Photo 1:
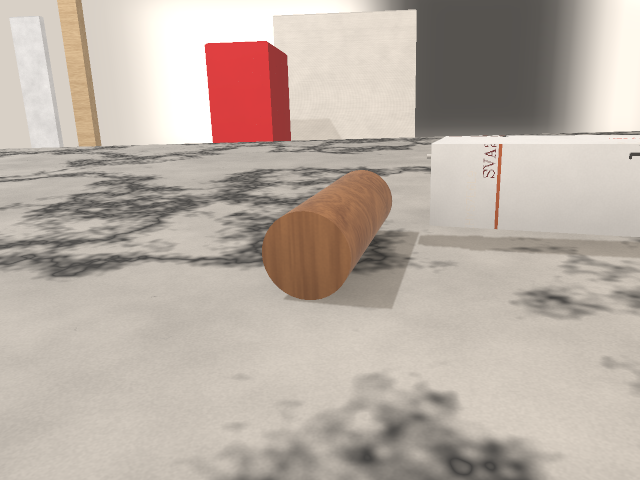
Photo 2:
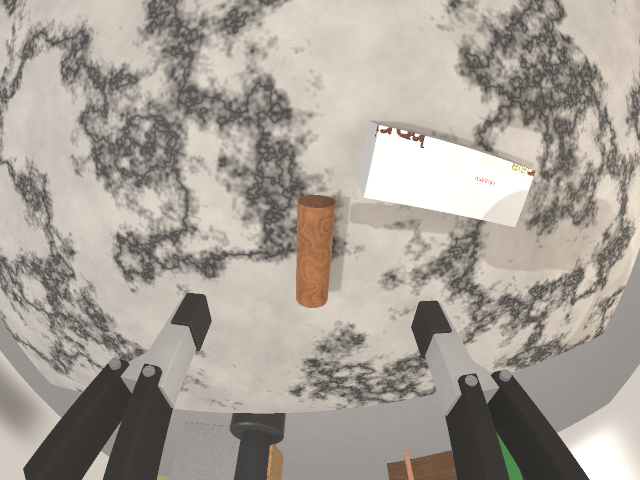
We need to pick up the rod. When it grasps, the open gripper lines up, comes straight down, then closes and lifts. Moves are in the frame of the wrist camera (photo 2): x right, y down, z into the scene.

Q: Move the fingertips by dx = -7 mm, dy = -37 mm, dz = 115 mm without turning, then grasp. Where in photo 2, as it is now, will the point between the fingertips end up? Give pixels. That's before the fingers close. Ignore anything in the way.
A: (306, 233)

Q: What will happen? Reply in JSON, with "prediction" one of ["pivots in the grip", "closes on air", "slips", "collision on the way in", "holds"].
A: {"prediction": "holds"}

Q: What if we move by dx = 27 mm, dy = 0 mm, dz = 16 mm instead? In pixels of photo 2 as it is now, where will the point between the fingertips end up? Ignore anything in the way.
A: (368, 306)

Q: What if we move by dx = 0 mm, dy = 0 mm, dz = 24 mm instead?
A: (313, 302)

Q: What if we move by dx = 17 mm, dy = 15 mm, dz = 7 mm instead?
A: (347, 341)

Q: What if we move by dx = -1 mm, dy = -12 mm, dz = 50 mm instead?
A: (311, 274)
